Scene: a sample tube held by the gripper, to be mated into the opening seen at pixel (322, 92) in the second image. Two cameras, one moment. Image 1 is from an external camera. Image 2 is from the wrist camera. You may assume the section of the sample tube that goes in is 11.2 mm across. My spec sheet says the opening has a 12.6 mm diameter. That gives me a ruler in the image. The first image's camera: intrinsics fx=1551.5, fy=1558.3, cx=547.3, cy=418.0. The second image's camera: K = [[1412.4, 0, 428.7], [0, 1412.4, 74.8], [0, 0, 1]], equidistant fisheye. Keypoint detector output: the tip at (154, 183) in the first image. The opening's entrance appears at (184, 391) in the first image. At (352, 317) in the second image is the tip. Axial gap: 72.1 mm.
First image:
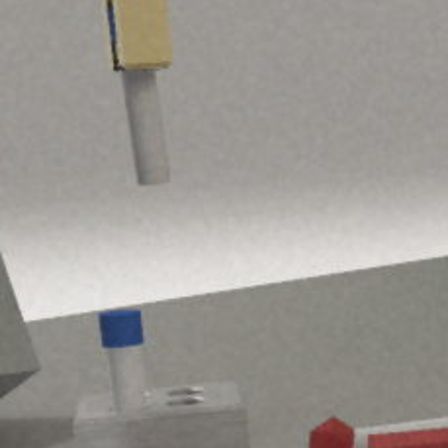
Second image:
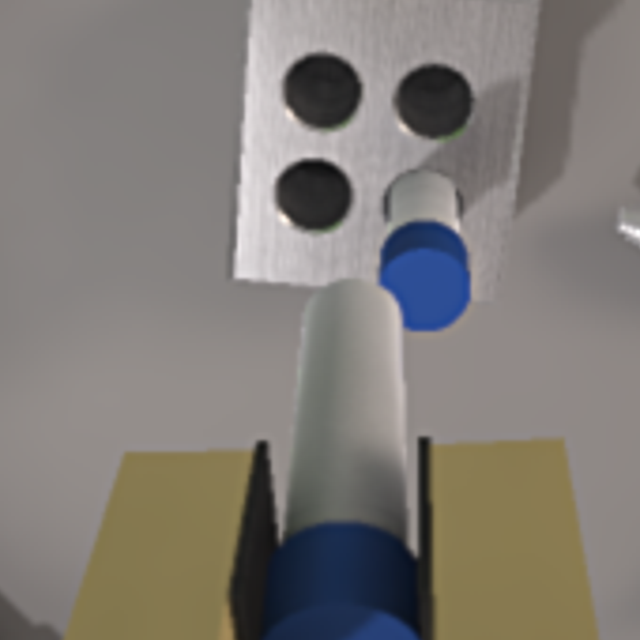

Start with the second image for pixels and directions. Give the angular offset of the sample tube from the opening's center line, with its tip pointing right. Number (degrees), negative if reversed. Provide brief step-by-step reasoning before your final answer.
Tip at (352, 317)
50 mm back along its center line: (343, 610)
If it were straight, that would be at (329, 588)
The difference has a component of 17.4 px right
At about 12.01 px/mm, that's 17.4 / 12.01 = 1.4 mm
Its rear end leans asin(1.4 / 50) = 2° that way, so its tip points left
Answer: -2

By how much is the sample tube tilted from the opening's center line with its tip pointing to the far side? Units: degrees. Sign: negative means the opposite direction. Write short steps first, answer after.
If it were straight, the sample tube would be seen about 27° from end-on
It's seen about 30° from end-on
Its rear end leans 30 - 27 = 3° to the far side, so its tip points to the near side
Answer: -3
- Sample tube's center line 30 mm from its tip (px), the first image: (140, 91)
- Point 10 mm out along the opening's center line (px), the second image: (318, 112)
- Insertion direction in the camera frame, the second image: [-0.01, -0.30, 0.95]
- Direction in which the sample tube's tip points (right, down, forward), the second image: [-0.03, -0.34, 0.94]
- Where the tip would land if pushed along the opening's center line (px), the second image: (370, 113)
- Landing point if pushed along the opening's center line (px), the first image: (177, 396)

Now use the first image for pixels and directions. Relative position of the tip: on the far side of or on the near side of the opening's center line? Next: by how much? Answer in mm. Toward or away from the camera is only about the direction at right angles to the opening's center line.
Near side, 8.1 mm

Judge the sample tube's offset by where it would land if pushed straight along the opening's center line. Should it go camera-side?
No.
